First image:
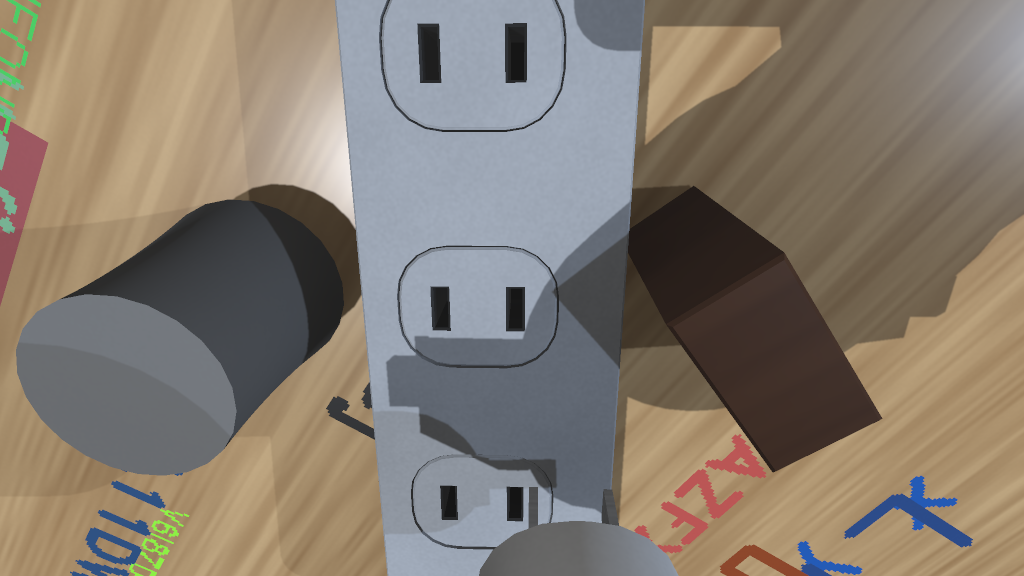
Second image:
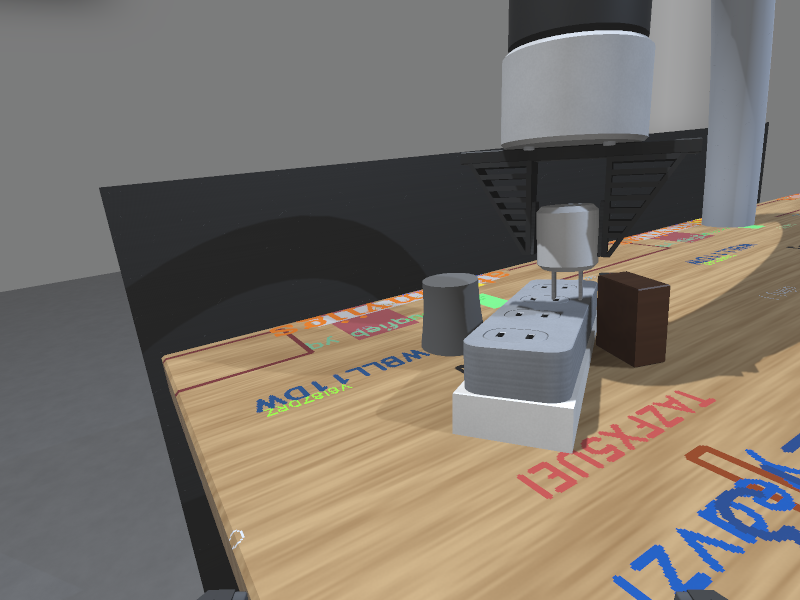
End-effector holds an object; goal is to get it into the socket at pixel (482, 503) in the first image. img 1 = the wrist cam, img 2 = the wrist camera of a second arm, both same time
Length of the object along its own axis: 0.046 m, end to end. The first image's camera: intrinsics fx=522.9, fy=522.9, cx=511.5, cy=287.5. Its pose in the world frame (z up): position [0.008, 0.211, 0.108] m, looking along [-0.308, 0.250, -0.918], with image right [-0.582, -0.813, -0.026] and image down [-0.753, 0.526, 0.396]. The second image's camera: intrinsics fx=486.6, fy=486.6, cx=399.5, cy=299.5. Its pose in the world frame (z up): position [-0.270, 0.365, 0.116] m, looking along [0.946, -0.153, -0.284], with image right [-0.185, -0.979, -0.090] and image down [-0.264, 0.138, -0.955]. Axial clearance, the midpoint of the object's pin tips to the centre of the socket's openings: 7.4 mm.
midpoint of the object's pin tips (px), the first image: (569, 501)
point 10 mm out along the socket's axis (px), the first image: (477, 543)
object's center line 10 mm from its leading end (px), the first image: (573, 547)
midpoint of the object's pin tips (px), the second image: (567, 298)
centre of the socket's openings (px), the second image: (532, 314)
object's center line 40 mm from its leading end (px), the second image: (566, 218)
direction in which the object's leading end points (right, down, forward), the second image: [0.08, 0.97, 0.23]
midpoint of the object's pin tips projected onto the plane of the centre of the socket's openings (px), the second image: (567, 313)
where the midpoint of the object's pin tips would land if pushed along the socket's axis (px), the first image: (566, 473)

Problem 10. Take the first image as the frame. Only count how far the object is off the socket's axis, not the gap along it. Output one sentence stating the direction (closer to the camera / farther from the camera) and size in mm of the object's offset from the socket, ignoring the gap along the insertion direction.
The object is 7.1 mm closer to the camera.

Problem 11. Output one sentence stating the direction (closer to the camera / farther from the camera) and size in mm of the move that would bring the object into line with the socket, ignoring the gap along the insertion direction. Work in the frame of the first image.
Move it 7.1 mm farther from the camera.

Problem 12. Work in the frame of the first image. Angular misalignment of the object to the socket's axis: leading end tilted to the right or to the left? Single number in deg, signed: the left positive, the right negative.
-1
